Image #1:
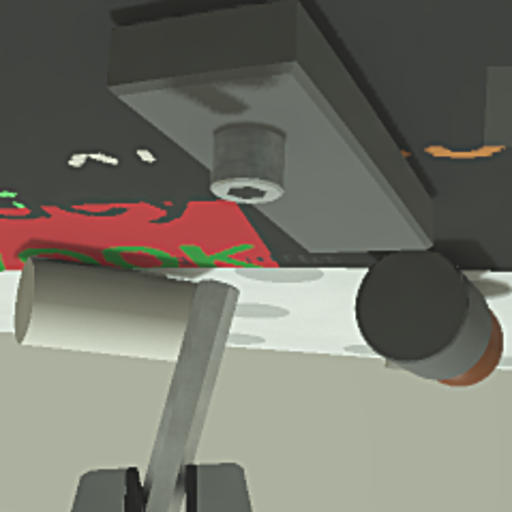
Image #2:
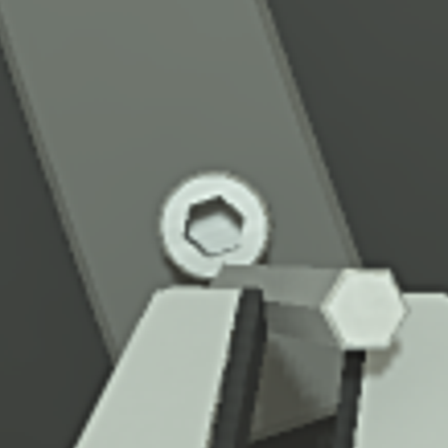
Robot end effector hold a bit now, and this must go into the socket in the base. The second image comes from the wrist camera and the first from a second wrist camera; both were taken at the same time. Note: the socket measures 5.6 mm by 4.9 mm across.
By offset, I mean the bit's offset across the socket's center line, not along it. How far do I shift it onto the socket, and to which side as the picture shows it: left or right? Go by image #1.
2.8 mm to the right

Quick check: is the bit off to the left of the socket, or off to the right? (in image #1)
It's off to the left.

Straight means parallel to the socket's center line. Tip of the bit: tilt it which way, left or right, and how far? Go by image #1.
12° to the left

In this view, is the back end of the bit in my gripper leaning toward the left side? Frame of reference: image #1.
Yes

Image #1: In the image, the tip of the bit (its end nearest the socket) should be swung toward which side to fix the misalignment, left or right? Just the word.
left

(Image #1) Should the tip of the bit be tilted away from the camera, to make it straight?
Yes

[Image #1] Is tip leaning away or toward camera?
toward

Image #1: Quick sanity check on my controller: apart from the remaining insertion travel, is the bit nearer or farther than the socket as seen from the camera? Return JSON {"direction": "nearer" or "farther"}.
{"direction": "nearer"}

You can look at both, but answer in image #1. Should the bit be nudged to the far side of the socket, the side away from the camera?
Yes

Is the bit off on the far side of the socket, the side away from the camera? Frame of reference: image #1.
No
